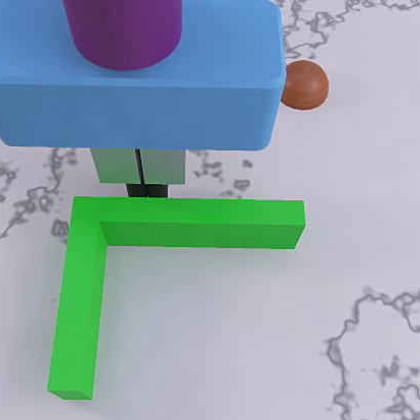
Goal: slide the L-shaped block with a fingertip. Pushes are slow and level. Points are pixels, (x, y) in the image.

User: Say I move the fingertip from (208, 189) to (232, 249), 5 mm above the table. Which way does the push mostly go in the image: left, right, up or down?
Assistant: down

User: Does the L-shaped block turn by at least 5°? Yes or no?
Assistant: Yes
